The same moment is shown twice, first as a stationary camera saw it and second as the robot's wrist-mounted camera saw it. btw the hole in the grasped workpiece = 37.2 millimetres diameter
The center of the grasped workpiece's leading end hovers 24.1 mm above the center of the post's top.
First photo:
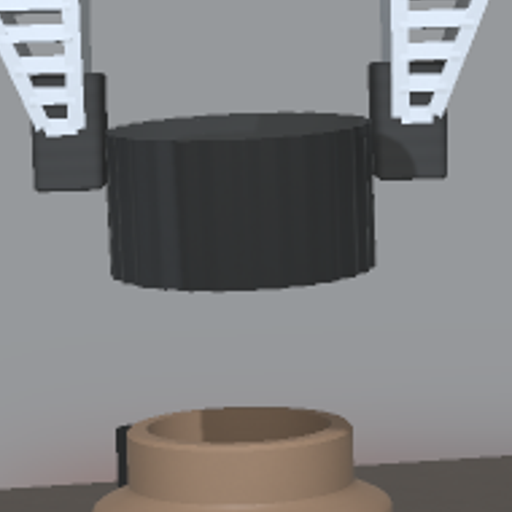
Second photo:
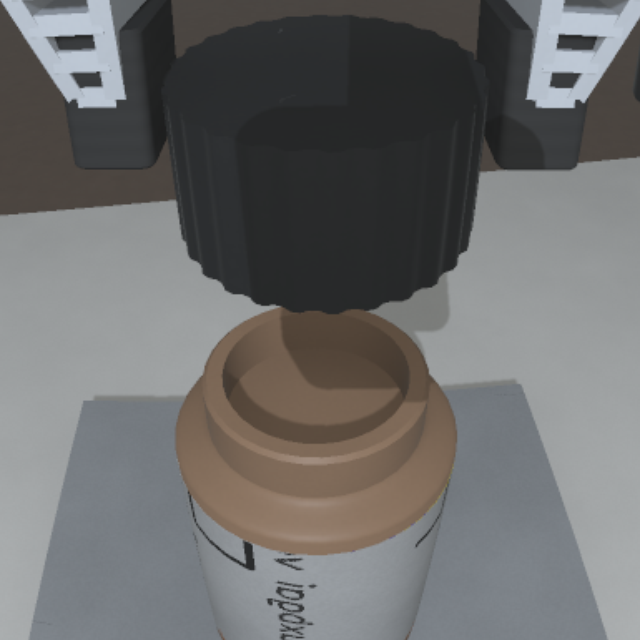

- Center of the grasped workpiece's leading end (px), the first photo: (243, 268)
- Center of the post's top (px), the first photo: (239, 425)
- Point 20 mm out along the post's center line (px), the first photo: (235, 300)
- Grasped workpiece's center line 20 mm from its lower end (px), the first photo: (238, 145)
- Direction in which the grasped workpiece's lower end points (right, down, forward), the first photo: [0.05, 0.98, 0.18]
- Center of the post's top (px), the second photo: (316, 372)
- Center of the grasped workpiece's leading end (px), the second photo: (326, 214)
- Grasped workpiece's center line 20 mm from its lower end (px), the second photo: (325, 90)
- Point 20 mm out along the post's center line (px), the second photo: (315, 270)
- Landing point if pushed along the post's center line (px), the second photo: (325, 336)
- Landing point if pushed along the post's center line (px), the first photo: (247, 415)
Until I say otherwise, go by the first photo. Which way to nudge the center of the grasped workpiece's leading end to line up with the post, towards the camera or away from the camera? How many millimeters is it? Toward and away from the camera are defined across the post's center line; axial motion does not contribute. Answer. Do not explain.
Towards, 8.4 mm
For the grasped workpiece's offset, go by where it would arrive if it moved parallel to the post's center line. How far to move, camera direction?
8.4 mm toward the camera.
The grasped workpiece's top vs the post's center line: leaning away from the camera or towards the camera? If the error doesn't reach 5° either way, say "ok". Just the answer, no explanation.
ok
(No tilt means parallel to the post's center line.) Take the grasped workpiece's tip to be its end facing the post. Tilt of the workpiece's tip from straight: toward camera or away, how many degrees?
Away, 3°
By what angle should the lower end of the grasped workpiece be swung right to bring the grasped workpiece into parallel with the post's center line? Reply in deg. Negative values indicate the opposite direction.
0
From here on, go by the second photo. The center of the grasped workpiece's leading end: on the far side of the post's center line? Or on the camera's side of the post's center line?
Far side
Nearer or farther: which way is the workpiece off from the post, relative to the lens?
Farther
